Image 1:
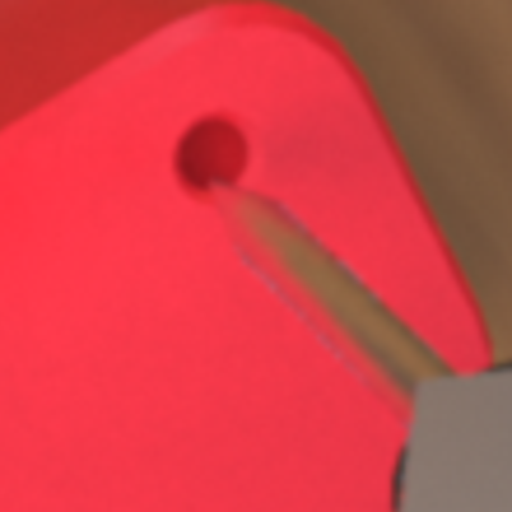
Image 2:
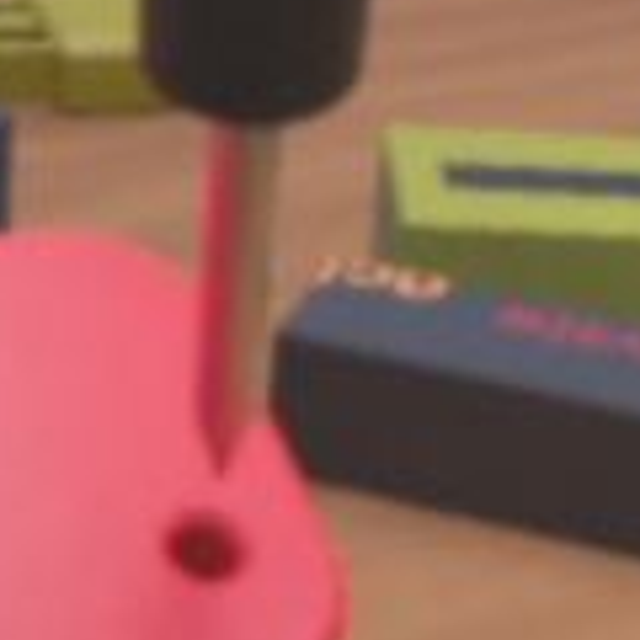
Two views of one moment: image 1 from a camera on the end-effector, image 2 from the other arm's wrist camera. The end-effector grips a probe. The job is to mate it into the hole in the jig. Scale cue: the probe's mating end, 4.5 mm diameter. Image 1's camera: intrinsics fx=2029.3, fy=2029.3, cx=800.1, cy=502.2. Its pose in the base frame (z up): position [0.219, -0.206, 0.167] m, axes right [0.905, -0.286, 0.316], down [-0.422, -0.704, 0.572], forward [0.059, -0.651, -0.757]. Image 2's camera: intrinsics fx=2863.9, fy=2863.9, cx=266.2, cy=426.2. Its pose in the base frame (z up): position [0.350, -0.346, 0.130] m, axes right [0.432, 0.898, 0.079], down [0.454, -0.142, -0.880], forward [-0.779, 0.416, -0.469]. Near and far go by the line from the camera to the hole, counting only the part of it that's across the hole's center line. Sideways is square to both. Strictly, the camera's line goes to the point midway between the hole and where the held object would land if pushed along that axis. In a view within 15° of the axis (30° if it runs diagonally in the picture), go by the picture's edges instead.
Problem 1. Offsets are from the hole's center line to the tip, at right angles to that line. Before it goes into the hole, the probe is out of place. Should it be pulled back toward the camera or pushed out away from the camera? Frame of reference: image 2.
Pulled back
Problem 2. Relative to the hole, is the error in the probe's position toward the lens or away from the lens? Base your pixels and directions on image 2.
Away from the lens
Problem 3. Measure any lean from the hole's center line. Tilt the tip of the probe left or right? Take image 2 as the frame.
Left
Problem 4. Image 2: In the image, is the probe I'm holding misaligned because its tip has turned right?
Yes
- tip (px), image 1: [214, 183]
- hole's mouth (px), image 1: [219, 158]
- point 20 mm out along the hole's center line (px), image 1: [355, 239]
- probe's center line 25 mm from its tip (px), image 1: [392, 360]
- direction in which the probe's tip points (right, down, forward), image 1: [-0.61, -0.53, 0.60]
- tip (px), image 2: [219, 477]
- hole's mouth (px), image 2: [206, 545]
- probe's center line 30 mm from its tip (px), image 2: [243, 141]
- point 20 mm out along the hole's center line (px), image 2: [276, 347]
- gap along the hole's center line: 4 mm
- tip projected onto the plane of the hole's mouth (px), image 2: [205, 518]
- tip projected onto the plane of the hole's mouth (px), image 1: [187, 166]
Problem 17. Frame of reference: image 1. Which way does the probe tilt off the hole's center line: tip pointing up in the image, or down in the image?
up
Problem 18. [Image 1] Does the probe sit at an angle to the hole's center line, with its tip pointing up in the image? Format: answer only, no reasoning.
yes
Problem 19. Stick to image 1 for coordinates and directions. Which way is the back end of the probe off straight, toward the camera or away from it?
Away from the camera, by 6°.
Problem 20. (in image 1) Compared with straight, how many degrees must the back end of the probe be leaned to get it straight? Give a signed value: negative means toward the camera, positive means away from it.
-6°
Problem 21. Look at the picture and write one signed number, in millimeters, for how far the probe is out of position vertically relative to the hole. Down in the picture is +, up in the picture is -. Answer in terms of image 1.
+2 mm
